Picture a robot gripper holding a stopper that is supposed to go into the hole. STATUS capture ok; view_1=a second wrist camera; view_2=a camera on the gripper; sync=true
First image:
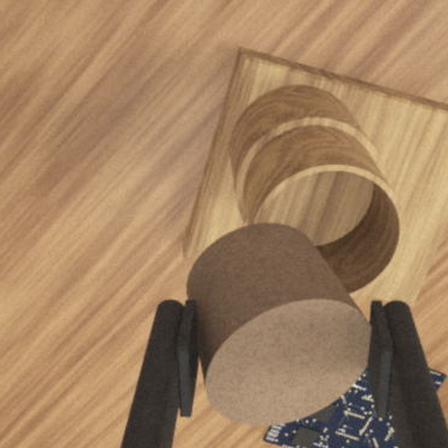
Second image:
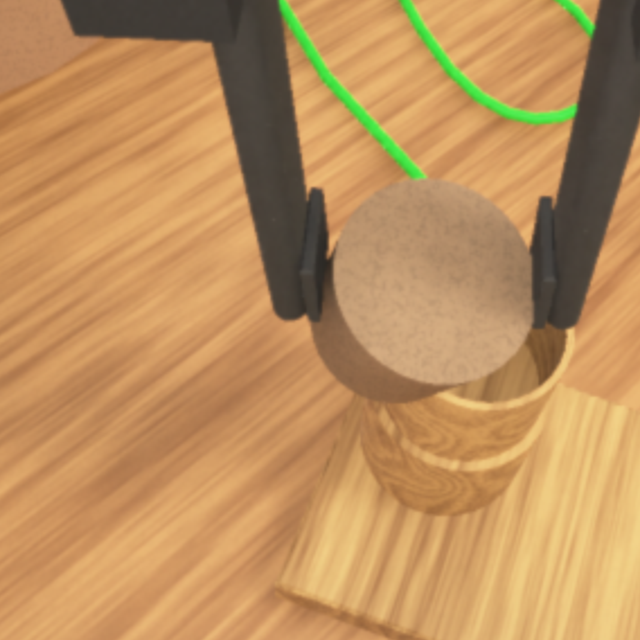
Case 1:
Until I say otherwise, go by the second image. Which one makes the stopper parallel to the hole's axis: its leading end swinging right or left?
right

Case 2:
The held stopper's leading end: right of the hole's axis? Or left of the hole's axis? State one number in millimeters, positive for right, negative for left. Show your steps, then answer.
Leading end at (392, 320), hole at (483, 322)
Gap along the axis ≈ 7.8 mm
Pushed straight in, it lands at (388, 339)
Its miss has a component of 86.6 px left
Scale that way ≈ 5.18 px/mm
Offset = 86.6 / 5.18 = 16.7 mm
So: -16.7

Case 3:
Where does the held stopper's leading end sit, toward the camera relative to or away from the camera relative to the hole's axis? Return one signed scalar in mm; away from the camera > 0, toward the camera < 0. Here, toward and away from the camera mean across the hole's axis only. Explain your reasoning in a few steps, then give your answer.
The second image: leading end at (392, 320), hole at (483, 322)
The first image: leading end at (253, 278), hole at (329, 237)
Let g be the gap along the axis, d the offset away from the second image's camera, and s the offset to the right in the second image
s ≈ -16.7 mm
In the second image it looks -5.4 mm out along the axis: 0.49 g + 0.87 d + 0.08 s = -5.4
In the first image it looks 2.6 mm out along the axis: 0.5 g - 0.73 d + 0.47 s = 2.6
Solving: g = 7.7 mm, d = -9.0 mm
So: -9.0

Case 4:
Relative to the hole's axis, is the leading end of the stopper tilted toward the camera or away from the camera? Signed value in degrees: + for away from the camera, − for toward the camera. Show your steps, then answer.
Leading end at (392, 320)
20 mm back along its center line: (426, 288)
If it were straight, that would be at (403, 264)
The difference has a component of 14.5 px toward the camera
At about 5.19 px/mm, that's 14.5 / 5.19 = 2.8 mm
Its tail end leans asin(2.8 / 20) = 8° that way, so its leading end points away from the camera
So: 8

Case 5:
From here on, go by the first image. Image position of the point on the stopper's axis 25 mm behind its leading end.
(289, 361)

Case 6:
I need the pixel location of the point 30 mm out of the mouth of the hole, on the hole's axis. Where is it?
(356, 309)

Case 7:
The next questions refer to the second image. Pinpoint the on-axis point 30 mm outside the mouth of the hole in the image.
(513, 241)

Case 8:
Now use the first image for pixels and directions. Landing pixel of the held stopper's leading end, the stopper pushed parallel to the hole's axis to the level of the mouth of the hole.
(250, 260)

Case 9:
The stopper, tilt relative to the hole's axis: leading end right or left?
left

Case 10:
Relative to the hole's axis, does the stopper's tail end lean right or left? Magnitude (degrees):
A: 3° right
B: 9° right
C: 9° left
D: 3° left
B
